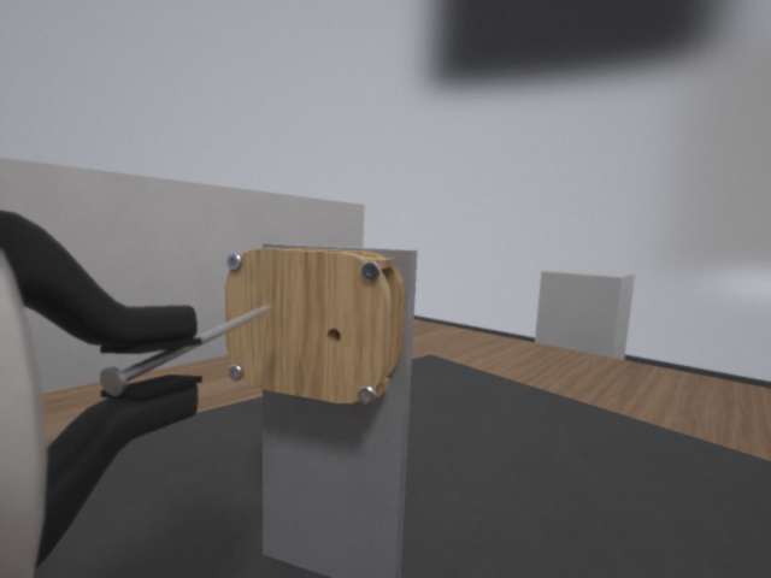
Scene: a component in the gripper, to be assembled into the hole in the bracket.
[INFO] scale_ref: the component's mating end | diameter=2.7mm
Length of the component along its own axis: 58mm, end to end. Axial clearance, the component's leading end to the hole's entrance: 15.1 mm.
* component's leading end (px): x=272, y=306
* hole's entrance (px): x=333, y=335
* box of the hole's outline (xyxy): [327, 328, 340, 343]
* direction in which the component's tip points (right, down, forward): [0.31, -0.23, 0.92]
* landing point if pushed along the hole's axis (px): x=295, y=300
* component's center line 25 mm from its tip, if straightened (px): x=220, y=319

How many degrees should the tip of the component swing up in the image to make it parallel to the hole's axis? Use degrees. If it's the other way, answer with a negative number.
-6

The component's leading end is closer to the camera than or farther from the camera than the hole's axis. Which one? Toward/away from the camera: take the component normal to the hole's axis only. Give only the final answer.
farther

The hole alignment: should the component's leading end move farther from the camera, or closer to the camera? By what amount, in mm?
9.5 mm closer
